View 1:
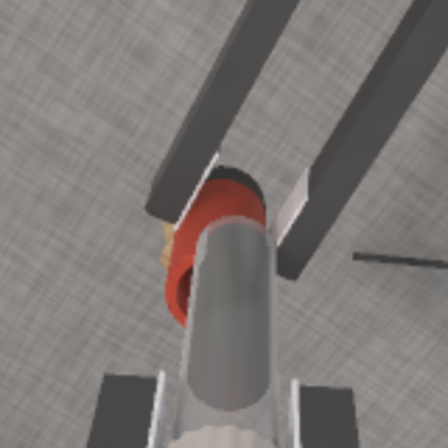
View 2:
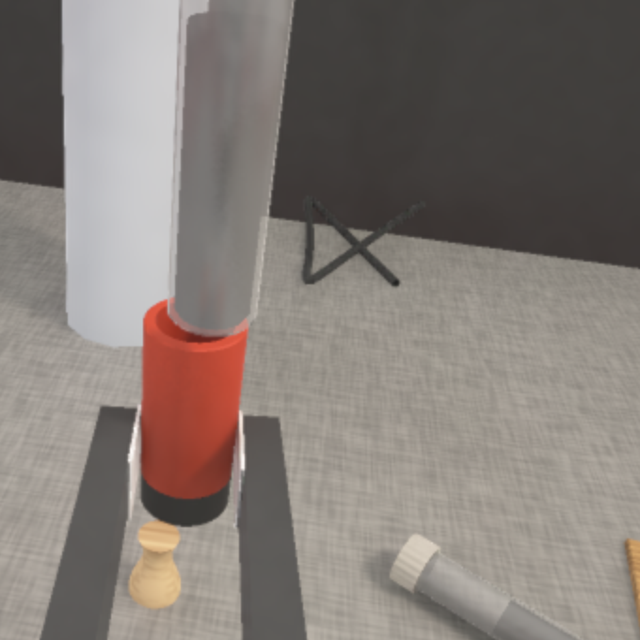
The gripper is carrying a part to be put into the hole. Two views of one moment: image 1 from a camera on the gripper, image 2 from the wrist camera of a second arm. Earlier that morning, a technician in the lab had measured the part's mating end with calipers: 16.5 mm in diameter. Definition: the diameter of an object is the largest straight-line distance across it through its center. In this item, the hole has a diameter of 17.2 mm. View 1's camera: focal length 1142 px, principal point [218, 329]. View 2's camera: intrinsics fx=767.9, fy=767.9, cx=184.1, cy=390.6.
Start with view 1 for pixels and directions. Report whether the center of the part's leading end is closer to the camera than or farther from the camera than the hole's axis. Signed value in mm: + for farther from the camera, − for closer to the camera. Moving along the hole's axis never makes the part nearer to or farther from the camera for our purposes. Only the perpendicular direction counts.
-16.3
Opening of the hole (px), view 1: [214, 294]
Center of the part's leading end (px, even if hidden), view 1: [236, 250]
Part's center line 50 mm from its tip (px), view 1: [228, 375]
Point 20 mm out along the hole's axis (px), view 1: [210, 338]
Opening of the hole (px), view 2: [195, 320]
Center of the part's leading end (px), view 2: [211, 315]
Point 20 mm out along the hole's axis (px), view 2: [201, 233]
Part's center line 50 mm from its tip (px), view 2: [234, 21]
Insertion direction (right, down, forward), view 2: [-0.05, 0.80, 0.60]
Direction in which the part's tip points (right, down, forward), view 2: [-0.05, 0.80, 0.60]
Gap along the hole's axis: 11.4 mm
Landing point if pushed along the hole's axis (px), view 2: [207, 366]
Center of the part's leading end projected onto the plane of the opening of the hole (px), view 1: [237, 228]
